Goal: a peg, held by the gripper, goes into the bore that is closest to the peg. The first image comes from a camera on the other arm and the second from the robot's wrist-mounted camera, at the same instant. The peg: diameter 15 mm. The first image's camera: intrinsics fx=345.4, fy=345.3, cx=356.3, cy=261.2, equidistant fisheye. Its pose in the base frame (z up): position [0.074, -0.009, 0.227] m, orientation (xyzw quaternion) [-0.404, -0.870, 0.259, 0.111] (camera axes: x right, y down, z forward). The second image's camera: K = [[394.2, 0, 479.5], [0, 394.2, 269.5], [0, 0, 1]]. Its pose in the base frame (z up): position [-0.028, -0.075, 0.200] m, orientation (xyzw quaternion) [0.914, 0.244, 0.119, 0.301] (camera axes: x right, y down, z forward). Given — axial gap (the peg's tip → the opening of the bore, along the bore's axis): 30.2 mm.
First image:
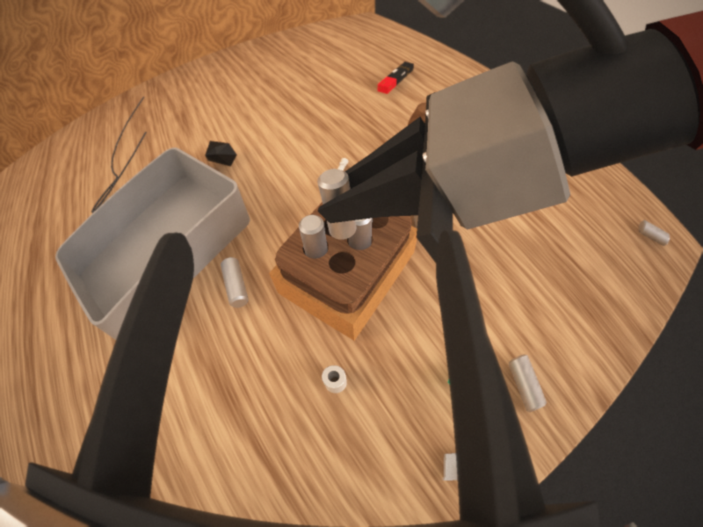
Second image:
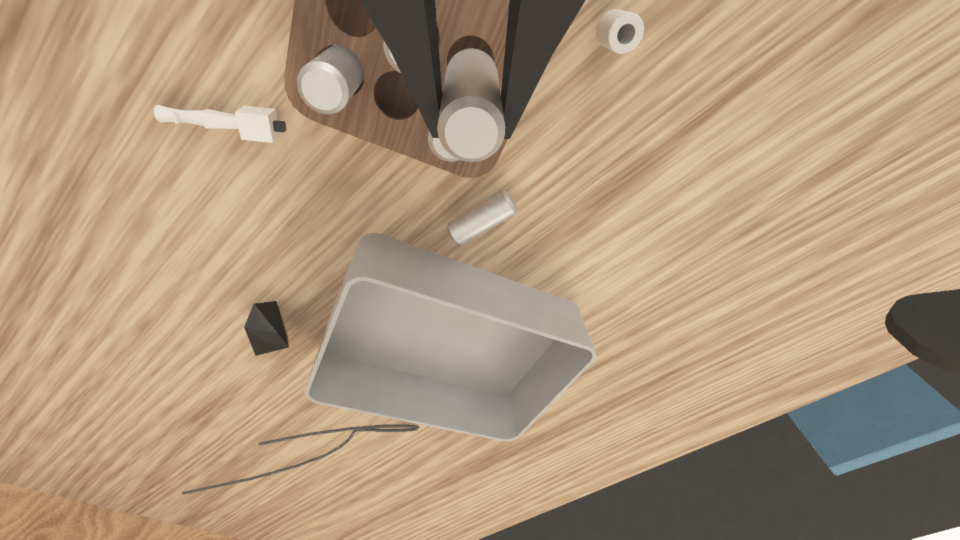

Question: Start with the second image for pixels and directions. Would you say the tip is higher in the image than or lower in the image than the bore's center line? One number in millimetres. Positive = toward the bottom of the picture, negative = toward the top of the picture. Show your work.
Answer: Tip at x=471, y=75, bore at x=470, y=63
Gap along the axis ≈ 30.2 mm
Pushed straight in, it lands at x=467, y=56
Its miss has a component of 6.2 px toward the top of the picture
Scale that way ≈ 3.16 px/mm
Offset = 6.2 / 3.16 = 2.0 mm
Answer: -2.0
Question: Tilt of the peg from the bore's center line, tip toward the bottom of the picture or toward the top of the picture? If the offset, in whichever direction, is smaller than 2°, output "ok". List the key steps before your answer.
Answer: Tip at x=471, y=75
30 mm back along its center line: x=471, y=117
If it were straight, that would be at x=478, y=104
The difference has a component of 13.0 px toward the bottom of the picture
At about 4.45 px/mm, that's 13.0 / 4.45 = 2.9 mm
Its back end leans asin(2.9 / 30) = 6° that way, so its tip points toward the top of the picture
Answer: up
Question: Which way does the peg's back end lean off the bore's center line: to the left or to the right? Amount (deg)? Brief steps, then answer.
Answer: Tip at x=471, y=75
30 mm back along its center line: x=471, y=117
If it were straight, that would be at x=478, y=104
The difference has a component of 7.5 px to the left
At about 4.28 px/mm, that's 7.5 / 4.28 = 1.8 mm
Its back end leans asin(1.8 / 30) = 3° that way, so its tip points to the right
Answer: left, 3°
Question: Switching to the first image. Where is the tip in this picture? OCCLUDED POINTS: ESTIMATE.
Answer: x=343, y=231
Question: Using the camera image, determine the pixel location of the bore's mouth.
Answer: x=342, y=261
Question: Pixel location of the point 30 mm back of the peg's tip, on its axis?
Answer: x=335, y=190
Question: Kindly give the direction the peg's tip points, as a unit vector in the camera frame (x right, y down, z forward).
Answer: [0.10, 0.60, 0.80]
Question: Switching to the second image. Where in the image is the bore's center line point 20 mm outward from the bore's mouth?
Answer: x=474, y=75
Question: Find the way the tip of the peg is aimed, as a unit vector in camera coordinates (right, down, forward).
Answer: [-0.01, -0.68, 0.73]
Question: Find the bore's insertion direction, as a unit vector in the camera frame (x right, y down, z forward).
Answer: [-0.07, -0.61, 0.79]
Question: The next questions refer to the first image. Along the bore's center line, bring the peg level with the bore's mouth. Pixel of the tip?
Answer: x=345, y=260
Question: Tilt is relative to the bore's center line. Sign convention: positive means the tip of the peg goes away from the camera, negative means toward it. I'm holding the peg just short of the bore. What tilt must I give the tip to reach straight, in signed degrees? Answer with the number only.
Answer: 5
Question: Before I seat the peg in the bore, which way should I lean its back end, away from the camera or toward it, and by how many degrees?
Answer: Toward the camera, by 5 degrees.
